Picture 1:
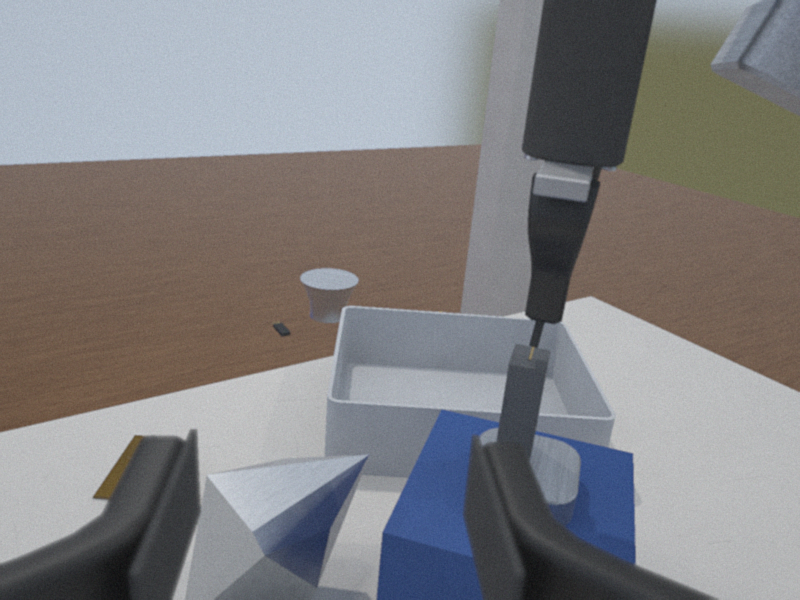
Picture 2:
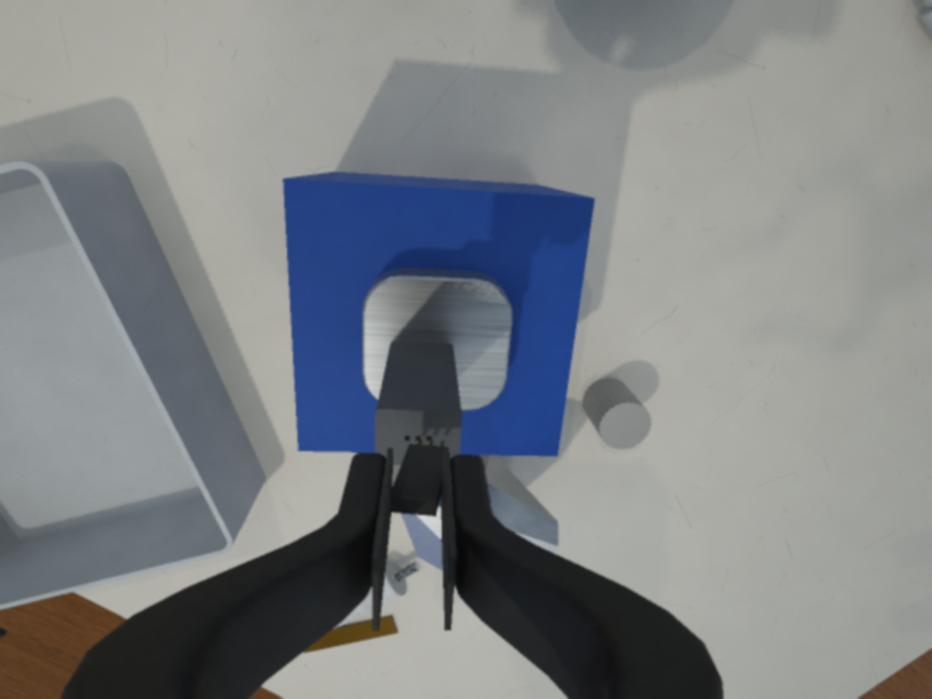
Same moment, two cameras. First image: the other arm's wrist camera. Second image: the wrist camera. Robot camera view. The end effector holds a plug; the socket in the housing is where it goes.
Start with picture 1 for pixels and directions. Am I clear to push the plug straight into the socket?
No. Tilt the plug's back end 5° left and 7° towards the camera, pivoting on its tip. Move the plug 3.2 mm away from the camera. Then guide it straight in.
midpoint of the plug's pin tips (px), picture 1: [530, 356]
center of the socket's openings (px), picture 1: [530, 357]
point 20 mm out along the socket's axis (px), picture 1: [538, 311]
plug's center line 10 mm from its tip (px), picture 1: [537, 333]
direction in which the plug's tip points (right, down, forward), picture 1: [-0.20, 0.94, 0.28]
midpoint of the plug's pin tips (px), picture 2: [431, 441]
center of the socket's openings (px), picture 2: [418, 438]
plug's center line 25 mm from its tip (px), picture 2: [414, 500]
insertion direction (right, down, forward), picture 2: [-0.07, -0.35, 0.94]
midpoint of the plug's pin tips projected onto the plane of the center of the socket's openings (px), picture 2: [431, 437]
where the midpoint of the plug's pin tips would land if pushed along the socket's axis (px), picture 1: [530, 360]
